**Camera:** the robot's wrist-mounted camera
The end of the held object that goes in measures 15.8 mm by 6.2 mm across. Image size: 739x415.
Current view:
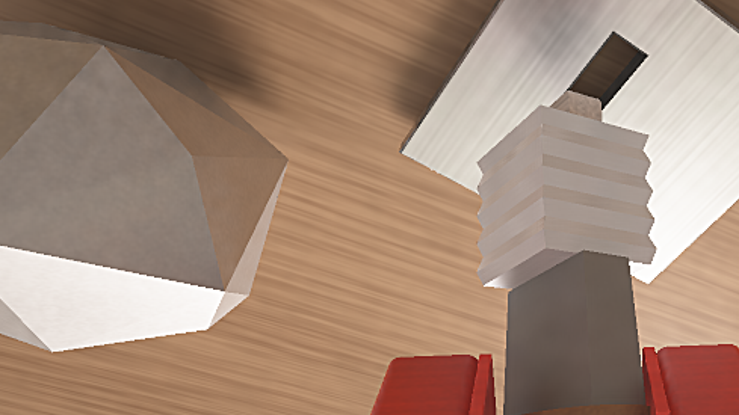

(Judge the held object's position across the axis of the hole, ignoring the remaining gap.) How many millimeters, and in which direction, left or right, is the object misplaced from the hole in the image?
7.2 mm, left

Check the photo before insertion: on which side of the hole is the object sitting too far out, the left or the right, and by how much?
The left, 7.2 mm

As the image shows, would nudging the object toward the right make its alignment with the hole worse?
No

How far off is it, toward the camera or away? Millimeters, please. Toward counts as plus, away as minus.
+0.6 mm

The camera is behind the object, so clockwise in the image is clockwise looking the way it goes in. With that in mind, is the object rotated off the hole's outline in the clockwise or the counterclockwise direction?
It's rotated off in the counterclockwise direction.

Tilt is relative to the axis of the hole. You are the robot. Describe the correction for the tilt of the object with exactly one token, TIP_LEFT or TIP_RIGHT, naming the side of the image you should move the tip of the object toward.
TIP_RIGHT

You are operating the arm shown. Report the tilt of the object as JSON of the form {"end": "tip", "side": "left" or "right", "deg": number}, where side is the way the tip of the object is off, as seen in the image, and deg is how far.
{"end": "tip", "side": "left", "deg": 2.7}

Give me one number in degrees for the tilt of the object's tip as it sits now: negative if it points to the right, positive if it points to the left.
+2.7°

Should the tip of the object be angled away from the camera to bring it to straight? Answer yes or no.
yes

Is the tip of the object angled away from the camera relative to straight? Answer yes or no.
no

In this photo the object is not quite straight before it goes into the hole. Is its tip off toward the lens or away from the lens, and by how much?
Toward the lens, 29.4°
